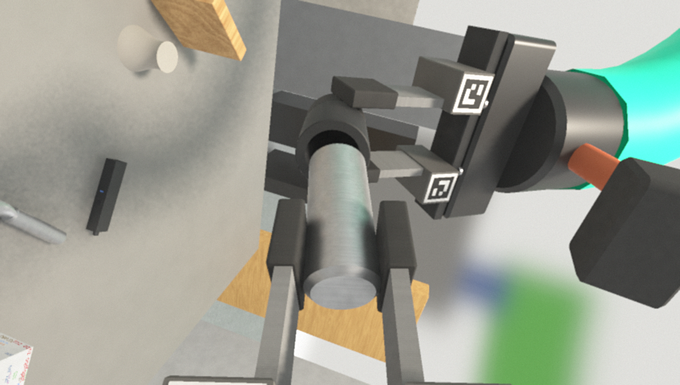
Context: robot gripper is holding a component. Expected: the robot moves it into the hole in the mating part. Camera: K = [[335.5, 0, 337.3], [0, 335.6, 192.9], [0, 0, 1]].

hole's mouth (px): (332, 156)
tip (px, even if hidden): (337, 163)
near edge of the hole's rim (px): (334, 129)
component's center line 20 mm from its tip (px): (339, 205)
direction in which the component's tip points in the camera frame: [-0.03, -0.70, 0.72]
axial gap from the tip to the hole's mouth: 4 mm
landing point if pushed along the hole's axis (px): (337, 158)
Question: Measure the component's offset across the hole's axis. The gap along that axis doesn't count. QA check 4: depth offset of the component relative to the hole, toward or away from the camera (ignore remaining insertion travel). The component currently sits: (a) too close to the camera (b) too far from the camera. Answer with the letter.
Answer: b
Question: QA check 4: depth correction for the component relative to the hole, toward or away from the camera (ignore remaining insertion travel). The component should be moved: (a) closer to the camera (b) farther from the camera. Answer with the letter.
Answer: a
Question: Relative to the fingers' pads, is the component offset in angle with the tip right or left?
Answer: left
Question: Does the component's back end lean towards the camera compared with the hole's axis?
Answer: no
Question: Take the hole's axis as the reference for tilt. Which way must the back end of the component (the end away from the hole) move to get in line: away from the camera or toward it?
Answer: Toward it
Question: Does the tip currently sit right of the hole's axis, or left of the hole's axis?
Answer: right
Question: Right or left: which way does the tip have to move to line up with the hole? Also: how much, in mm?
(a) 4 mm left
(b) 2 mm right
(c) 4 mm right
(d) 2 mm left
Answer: d
